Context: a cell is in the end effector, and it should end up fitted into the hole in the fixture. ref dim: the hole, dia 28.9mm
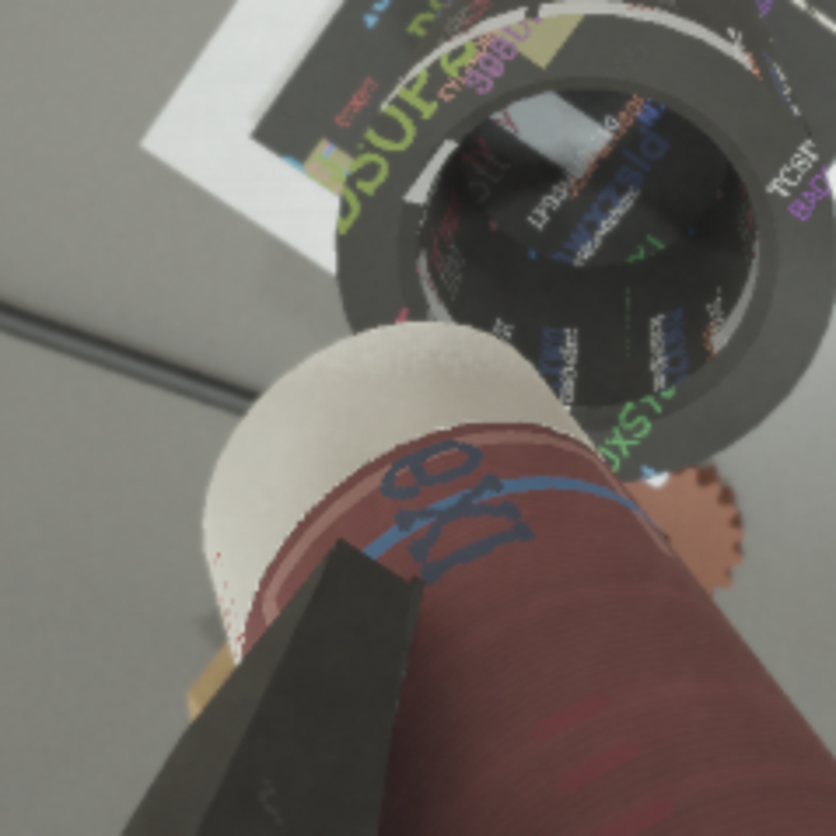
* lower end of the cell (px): (390, 486)
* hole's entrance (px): (587, 259)
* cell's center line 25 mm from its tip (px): (520, 746)
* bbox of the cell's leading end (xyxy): [203, 319, 556, 645]
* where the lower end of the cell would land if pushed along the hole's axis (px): (428, 357)
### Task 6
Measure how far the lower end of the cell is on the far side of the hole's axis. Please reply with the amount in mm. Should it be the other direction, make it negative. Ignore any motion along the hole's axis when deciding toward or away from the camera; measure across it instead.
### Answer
11.4
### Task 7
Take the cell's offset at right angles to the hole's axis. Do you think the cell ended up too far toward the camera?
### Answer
No
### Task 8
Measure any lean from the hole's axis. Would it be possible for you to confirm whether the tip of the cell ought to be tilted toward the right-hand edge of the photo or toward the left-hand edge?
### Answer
It ought to be tilted toward the right-hand edge.
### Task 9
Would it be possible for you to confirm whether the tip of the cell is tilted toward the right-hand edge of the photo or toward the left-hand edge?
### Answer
It is tilted toward the left-hand edge.
